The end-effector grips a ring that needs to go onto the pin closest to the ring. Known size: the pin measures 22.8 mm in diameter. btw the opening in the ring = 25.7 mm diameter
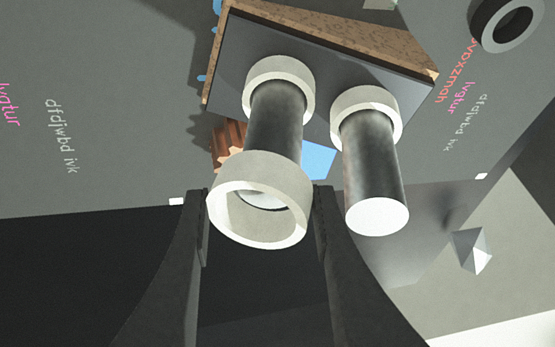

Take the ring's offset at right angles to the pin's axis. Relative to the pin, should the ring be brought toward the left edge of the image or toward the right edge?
It should be brought toward the right edge.
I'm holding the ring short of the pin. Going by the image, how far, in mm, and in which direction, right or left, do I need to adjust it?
1 mm, right
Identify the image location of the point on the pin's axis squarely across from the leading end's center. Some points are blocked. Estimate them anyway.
(266, 199)
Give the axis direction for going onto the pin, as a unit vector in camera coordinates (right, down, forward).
[0.07, -0.71, 0.70]
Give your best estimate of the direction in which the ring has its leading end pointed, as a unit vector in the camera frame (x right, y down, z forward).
[0.21, -0.70, 0.69]
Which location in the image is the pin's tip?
(267, 188)
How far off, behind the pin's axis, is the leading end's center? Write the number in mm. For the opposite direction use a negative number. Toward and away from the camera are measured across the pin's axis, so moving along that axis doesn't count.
-6
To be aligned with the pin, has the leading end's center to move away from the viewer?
Yes
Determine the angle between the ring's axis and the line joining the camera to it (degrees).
48.9°
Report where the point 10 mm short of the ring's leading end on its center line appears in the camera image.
(258, 208)
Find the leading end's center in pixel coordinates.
(265, 186)
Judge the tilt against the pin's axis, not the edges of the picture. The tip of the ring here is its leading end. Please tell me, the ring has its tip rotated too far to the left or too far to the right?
Too far to the right.
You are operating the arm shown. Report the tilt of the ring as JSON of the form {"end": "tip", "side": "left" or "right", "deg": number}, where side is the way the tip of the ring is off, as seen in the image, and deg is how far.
{"end": "tip", "side": "right", "deg": 8.1}
